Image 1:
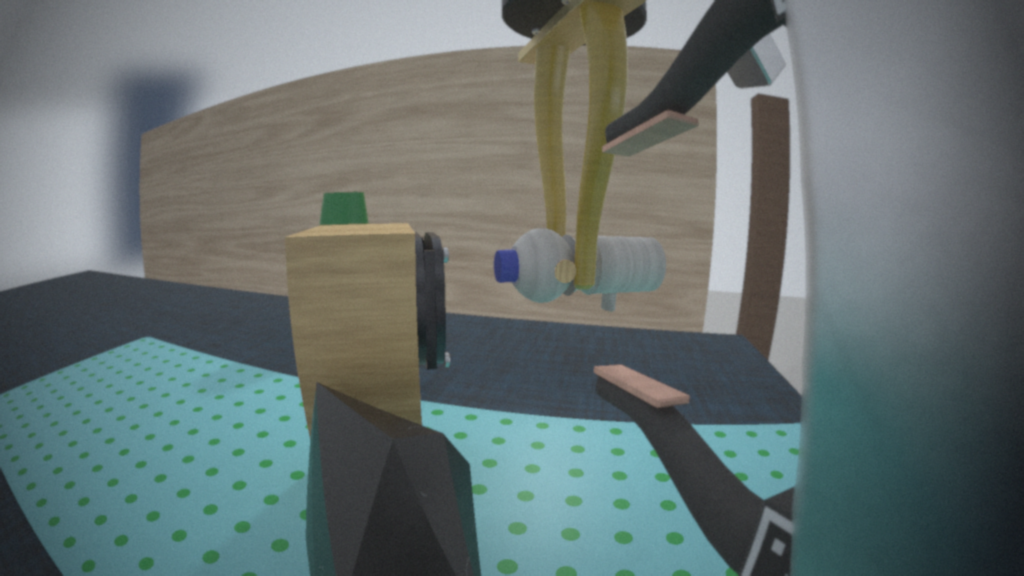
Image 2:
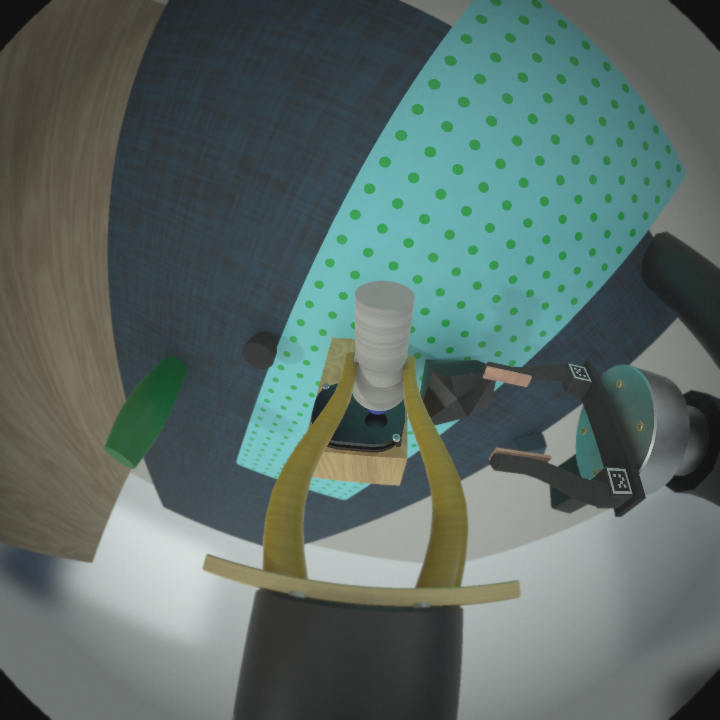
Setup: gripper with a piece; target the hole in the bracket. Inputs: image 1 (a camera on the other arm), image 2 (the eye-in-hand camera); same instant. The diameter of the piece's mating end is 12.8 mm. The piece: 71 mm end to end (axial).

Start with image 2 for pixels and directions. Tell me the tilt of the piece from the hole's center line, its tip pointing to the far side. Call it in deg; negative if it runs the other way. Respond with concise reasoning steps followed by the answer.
If it were straight, the piece would be seen about 39° from end-on
It's seen about 39° from end-on
Its rear end leans 39 - 39 = 0°
Answer: 0
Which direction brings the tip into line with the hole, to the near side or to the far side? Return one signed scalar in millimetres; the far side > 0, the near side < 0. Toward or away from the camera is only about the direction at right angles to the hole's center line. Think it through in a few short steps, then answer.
Image 2: tip at [377, 405], hole at [376, 420]
Image 1: tip at [497, 266], hole at [439, 284]
Let g be the gap along the axis, d the offset away from image 2's camera, and s the offset to the right in image 2
s ≈ 0.1 mm
In image 2 it looks 8.2 mm out along the axis: 0.59 g + 0.81 d = 8.2
In image 1 it looks 22.5 mm out along the axis: 0.99 g - 0.02 d + 0.11 s = 22.5
Solving: g = 22.6 mm, d = -6.3 mm
Answer: 6.3
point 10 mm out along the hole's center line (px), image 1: [465, 283]
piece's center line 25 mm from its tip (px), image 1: [557, 265]
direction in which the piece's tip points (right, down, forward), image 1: [-0.96, 0.03, -0.29]
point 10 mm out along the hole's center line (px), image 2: [377, 410]
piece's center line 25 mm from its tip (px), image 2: [379, 374]
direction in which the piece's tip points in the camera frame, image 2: [0.00, 0.74, 0.67]
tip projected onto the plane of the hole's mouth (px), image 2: [375, 428]
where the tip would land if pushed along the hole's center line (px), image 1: [439, 267]
